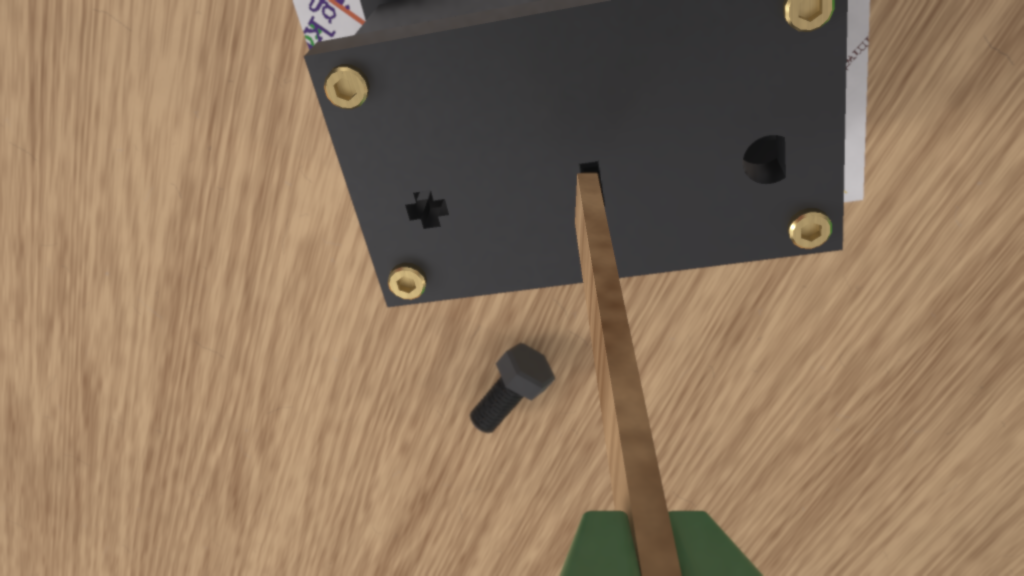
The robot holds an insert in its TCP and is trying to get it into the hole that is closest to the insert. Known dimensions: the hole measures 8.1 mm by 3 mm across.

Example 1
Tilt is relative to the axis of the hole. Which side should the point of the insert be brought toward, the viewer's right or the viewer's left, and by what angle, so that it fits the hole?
The viewer's right, 4°
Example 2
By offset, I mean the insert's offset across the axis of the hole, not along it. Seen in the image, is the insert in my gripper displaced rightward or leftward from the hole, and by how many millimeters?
Leftward, 1.0 mm
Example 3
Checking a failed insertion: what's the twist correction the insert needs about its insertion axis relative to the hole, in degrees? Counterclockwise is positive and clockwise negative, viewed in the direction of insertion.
11°
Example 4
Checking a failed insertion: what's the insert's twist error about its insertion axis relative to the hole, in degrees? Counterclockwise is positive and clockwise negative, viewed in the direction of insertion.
-11°
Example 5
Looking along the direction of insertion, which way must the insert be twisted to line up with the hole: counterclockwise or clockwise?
counterclockwise
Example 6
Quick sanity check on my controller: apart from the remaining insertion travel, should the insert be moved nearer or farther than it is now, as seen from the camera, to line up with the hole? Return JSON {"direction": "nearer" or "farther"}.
{"direction": "farther"}
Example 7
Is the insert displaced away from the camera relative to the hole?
No
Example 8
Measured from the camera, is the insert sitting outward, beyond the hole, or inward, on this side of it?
Inward
